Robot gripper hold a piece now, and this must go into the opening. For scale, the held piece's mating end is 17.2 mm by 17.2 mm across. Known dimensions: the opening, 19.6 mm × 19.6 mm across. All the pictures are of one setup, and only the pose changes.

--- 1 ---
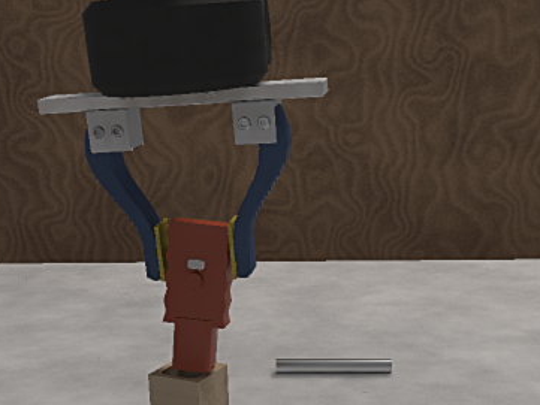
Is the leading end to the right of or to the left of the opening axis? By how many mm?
3 mm right
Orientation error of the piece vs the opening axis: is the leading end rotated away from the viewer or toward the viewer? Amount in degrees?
2.5° toward
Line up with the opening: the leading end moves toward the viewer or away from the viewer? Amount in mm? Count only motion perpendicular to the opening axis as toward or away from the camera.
1 mm away
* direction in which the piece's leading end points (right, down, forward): [-0.08, 0.97, 0.25]

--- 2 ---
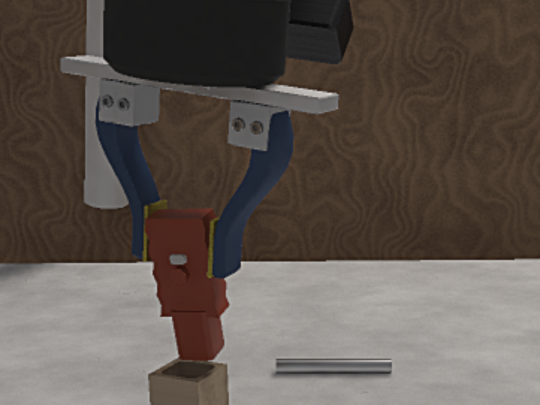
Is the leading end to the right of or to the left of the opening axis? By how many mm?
7 mm right
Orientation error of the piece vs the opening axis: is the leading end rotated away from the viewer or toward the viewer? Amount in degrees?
6.6° away
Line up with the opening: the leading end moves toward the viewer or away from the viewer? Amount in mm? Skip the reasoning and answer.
0 mm
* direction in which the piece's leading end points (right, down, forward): [0.11, 0.90, 0.42]

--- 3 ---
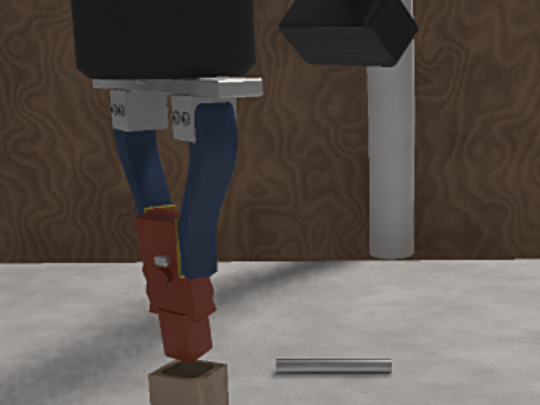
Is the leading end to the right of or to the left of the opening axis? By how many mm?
1 mm right
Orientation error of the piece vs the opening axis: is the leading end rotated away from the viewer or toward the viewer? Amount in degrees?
8.9° away
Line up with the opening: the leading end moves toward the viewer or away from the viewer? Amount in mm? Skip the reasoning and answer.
5 mm toward
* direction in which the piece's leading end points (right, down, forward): [0.08, 0.89, 0.45]

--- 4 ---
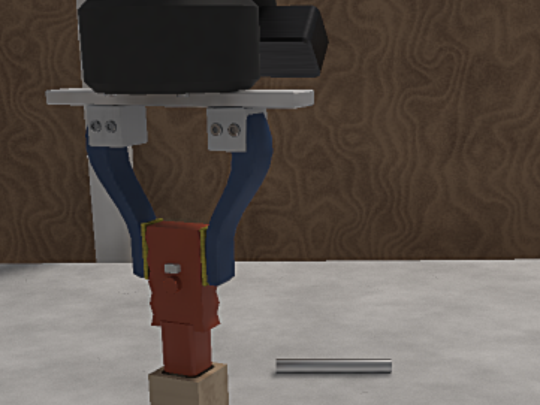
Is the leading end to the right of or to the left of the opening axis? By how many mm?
0 mm
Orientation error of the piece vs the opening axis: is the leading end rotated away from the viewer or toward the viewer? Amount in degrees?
0.0°
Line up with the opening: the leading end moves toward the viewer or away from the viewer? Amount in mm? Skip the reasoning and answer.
0 mm
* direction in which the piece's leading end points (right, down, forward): [0.02, 0.95, 0.30]

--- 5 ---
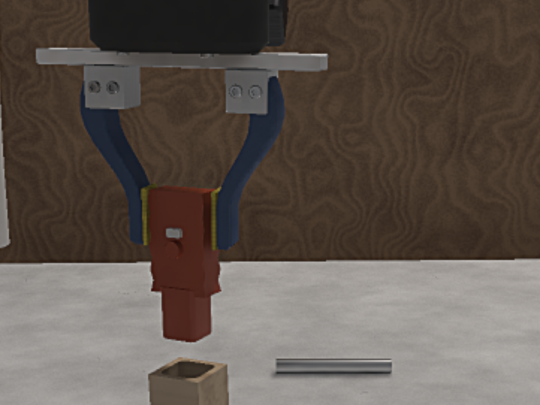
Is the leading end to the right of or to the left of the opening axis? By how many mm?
1 mm right
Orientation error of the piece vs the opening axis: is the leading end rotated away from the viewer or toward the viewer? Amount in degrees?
0.2° away
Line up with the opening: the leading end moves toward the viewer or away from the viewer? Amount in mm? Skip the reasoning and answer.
1 mm toward
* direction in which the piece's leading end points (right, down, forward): [0.00, 0.95, 0.31]

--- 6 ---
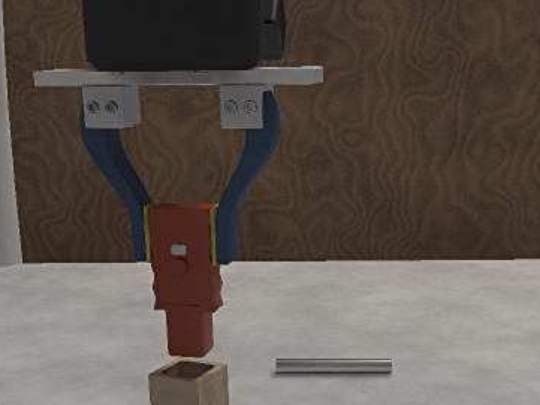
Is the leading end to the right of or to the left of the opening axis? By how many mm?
2 mm right
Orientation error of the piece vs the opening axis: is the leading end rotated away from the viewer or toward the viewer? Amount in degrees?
0.0°
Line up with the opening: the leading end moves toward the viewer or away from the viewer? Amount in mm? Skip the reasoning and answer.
1 mm away
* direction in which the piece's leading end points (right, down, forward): [0.02, 0.95, 0.30]

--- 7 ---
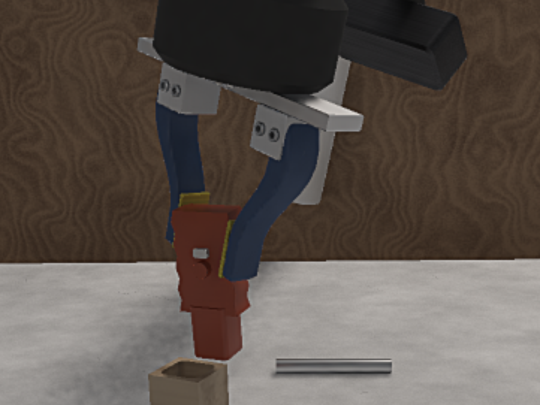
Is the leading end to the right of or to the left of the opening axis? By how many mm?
14 mm right
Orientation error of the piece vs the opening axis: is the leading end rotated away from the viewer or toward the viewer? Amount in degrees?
3.2° away
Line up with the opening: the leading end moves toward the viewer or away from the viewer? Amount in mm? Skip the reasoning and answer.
6 mm away
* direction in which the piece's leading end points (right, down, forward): [0.05, 0.93, 0.36]

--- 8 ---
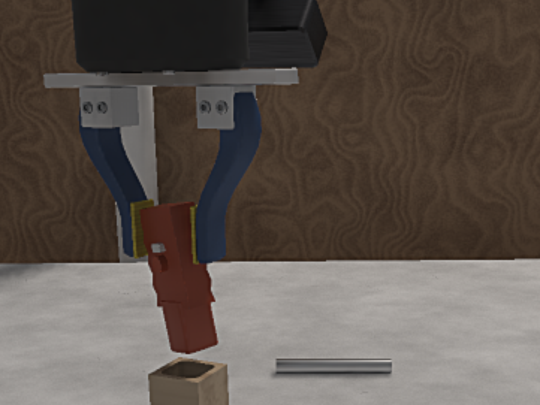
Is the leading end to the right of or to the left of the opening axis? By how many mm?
4 mm right
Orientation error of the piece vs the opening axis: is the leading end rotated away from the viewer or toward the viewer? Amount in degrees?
5.8° toward
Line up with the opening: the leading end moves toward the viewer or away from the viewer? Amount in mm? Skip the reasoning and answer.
5 mm toward
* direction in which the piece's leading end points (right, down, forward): [0.17, 0.96, 0.22]
